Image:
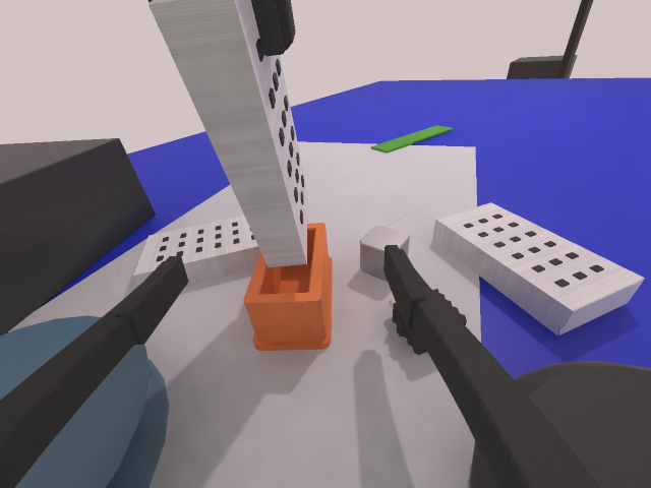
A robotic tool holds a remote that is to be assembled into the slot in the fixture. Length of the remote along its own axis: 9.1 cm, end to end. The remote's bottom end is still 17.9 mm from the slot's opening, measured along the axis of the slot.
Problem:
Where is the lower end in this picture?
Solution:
(290, 226)
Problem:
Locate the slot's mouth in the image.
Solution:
(290, 256)
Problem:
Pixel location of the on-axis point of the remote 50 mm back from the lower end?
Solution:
(261, 130)
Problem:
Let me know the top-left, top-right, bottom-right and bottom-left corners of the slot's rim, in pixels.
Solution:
(278, 230), (315, 228), (308, 291), (258, 293)
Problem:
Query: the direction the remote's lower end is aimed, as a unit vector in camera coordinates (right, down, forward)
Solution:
[0.11, 0.64, 0.76]
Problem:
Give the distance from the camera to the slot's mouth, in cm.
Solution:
15.2 cm
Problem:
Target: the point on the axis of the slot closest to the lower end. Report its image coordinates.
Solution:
(285, 227)
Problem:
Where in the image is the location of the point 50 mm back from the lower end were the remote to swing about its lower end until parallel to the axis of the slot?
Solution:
(270, 116)
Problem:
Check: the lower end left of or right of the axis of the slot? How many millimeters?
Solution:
right, 2.5 mm
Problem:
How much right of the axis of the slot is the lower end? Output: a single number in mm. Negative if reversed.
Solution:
2.5
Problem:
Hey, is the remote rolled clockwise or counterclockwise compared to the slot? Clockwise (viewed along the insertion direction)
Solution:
counterclockwise
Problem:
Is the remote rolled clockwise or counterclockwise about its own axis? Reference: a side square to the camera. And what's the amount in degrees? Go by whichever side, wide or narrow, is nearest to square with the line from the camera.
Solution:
clockwise, 15 deg
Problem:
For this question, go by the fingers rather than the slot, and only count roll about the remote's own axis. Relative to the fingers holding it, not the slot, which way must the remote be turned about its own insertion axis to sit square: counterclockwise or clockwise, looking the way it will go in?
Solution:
Clockwise
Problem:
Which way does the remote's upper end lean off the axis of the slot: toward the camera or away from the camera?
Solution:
toward
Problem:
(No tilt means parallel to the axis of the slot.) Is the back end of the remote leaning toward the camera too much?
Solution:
Yes
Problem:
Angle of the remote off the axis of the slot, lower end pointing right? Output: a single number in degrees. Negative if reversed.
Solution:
5
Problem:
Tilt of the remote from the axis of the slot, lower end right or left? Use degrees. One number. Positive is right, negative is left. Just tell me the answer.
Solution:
5
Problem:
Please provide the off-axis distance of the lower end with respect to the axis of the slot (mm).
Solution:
2.5 mm
